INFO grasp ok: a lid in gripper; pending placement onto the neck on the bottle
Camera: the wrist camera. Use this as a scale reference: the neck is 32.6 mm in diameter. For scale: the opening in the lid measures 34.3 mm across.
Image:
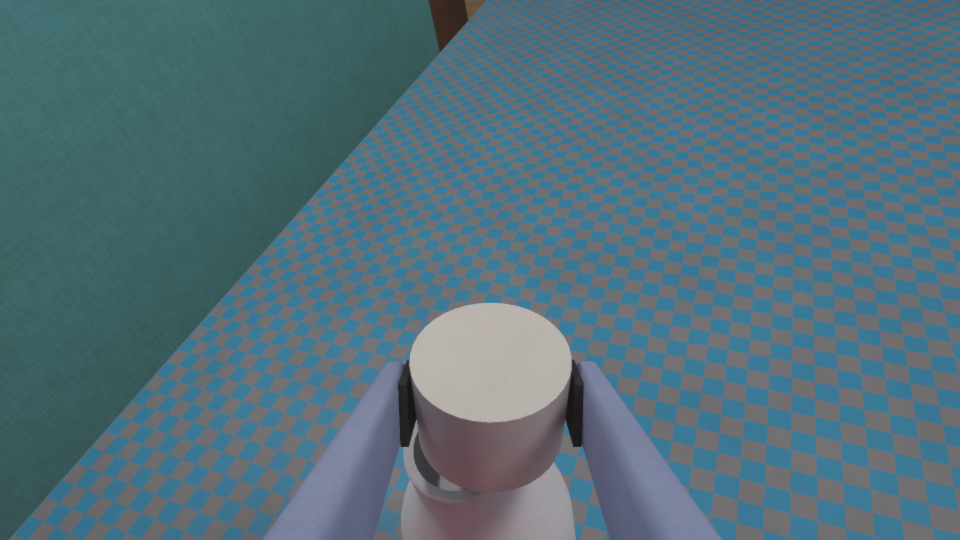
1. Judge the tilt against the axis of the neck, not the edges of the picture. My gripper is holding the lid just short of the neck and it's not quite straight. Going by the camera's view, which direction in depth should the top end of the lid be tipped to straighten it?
Toward the camera
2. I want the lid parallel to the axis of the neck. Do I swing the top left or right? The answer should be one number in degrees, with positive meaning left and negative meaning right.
10
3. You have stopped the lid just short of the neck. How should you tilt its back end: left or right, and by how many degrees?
Left, 10°
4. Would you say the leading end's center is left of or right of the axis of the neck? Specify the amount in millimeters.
9.2 mm right
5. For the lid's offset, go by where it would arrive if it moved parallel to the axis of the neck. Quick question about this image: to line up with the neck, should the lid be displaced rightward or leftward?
It should be displaced leftward.
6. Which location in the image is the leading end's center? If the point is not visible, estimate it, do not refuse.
(490, 427)
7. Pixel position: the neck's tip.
(460, 443)
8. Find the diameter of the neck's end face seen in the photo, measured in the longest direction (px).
115
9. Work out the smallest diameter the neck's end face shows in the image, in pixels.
101
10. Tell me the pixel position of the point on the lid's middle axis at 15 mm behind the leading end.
(490, 390)
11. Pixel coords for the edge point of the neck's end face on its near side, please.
(476, 495)
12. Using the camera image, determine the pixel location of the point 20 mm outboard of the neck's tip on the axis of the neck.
(446, 404)
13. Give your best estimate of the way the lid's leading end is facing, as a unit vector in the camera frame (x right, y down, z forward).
[0.01, 0.79, 0.61]
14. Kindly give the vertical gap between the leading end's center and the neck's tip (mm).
4.6
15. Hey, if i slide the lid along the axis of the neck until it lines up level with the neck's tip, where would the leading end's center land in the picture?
(493, 435)
